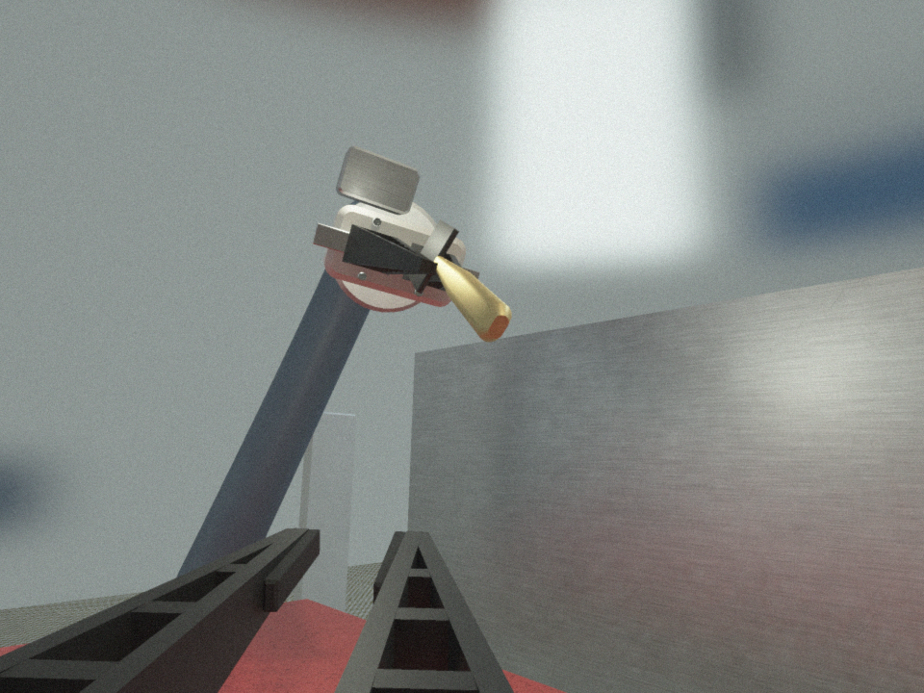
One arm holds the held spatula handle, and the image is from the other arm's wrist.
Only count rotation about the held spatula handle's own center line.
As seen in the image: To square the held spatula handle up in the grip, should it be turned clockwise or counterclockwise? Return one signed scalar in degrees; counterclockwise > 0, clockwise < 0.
14

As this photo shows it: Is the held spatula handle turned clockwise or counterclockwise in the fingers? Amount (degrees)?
14 degrees clockwise

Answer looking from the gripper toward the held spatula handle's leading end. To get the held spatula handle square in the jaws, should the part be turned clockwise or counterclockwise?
Clockwise

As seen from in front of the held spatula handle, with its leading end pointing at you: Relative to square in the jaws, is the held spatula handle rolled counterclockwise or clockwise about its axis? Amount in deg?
14 degrees clockwise
